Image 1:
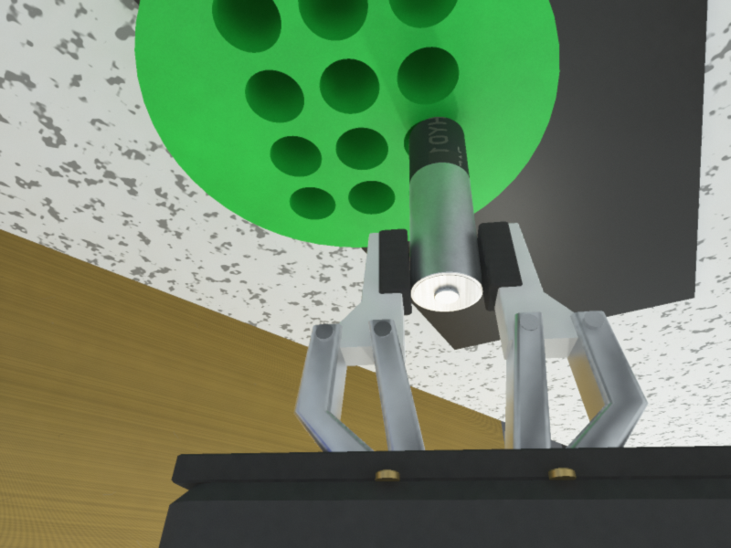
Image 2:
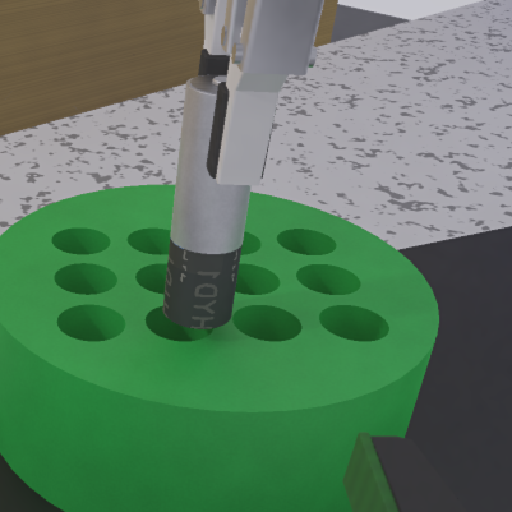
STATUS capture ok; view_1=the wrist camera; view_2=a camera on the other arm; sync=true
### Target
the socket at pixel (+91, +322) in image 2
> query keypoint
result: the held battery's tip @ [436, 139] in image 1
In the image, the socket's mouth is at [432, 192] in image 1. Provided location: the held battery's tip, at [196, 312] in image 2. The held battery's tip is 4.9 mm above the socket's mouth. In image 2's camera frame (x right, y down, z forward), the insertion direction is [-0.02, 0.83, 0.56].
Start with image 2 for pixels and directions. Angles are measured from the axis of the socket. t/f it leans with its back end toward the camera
false

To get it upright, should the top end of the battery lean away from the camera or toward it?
toward

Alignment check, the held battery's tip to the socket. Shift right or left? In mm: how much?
left, 32.1 mm

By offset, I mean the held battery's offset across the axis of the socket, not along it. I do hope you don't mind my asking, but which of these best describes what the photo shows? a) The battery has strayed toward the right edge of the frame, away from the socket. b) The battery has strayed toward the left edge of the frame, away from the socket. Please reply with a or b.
a

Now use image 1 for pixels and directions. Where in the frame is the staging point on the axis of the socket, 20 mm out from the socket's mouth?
[436, 225]

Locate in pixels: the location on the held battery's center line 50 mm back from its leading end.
[443, 240]

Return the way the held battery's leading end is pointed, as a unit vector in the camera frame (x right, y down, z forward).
[0.05, -0.82, 0.58]

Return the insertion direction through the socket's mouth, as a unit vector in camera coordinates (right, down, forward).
[0.02, -0.81, 0.58]

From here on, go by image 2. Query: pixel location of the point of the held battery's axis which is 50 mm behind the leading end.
[216, 156]

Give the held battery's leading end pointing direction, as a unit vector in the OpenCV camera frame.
[-0.02, 0.85, 0.53]

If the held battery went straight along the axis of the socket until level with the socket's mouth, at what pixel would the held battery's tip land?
[195, 326]

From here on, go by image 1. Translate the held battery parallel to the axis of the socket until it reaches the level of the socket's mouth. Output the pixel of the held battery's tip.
[435, 131]
